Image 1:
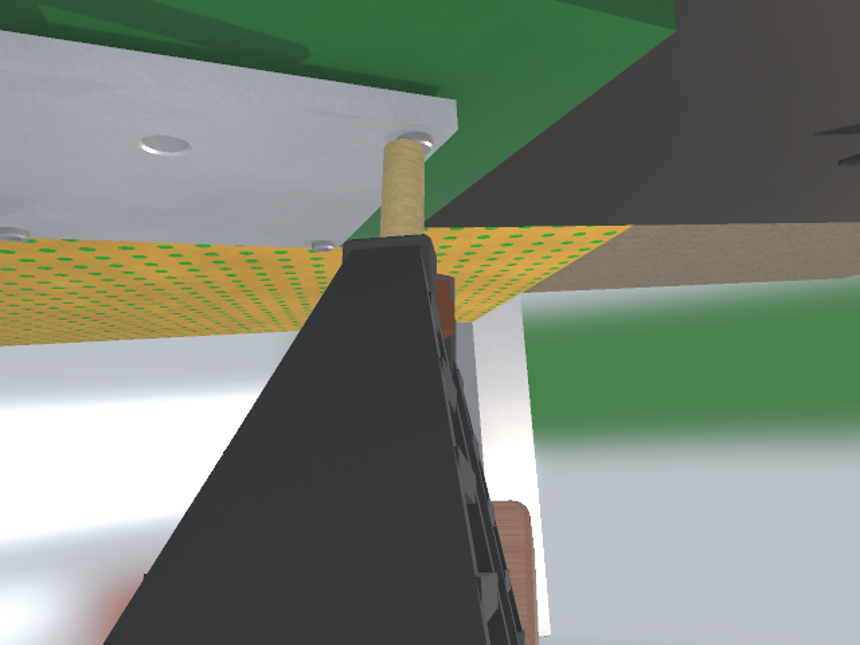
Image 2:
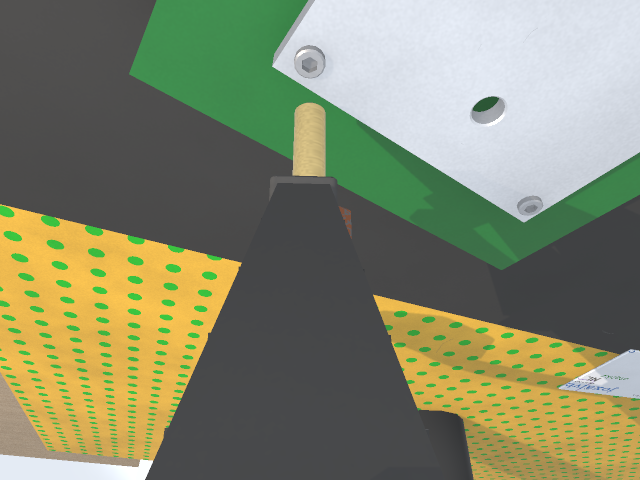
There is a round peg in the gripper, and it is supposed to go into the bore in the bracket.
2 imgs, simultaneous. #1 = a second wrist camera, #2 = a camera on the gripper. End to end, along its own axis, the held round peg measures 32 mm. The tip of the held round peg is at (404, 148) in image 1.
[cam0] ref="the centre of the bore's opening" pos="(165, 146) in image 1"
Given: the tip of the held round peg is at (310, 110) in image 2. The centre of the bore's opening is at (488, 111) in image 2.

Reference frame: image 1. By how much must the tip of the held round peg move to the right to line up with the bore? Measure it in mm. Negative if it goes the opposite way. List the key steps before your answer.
Tip at (404, 148), bore at (165, 146)
Gap along the axis ≈ 4.9 mm
Pushed straight in, it lands at (402, 118)
Its miss has a component of 238.1 px to the right
Scale that way ≈ 6.54 px/mm
Offset = 238.1 / 6.54 = 36.4 mm
=> -36.4
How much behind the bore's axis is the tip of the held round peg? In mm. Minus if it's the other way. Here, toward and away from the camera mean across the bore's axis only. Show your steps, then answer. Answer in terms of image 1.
Image 1: tip at (404, 148), bore at (165, 146)
Image 2: tip at (310, 110), bore at (488, 111)
Let g be the gap along the axis, d the offset away from image 1's camera, and s the offset to the right in image 1
s ≈ 36.4 mm
In image 1 it looks -3.2 mm out along the axis: 0.92 g + 0.39 d - 0.07 s = -3.2
In image 2 it looks -31.0 mm across the axis (right is positive): 0.83 d - 0.55 s = -31.0
Solving: g = 4.9 mm, d = -13.2 mm
=> -13.2
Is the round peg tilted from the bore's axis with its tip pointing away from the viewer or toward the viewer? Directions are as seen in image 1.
Away
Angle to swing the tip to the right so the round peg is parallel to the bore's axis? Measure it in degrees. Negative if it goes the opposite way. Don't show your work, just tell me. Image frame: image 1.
-8
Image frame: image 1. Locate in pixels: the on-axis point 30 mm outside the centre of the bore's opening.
(167, 330)
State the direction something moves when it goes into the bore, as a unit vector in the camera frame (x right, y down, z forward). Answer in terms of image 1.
[-0.07, -0.99, 0.13]
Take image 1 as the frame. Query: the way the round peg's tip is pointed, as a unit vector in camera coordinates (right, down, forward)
[0.01, -0.92, 0.39]
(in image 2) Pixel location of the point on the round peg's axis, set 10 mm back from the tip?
(309, 151)
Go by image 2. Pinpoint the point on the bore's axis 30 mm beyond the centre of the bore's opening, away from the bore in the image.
(527, 214)
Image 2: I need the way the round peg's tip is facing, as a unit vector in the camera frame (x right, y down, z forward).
[0.01, -0.92, 0.39]
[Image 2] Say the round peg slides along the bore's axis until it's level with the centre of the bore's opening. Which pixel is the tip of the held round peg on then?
(310, 96)
